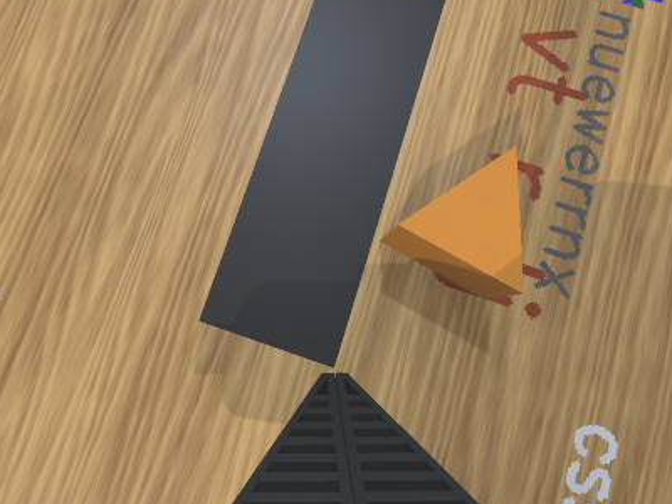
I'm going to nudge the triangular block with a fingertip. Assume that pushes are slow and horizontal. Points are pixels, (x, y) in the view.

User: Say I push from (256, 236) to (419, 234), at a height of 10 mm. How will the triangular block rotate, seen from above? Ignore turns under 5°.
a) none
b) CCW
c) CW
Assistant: a
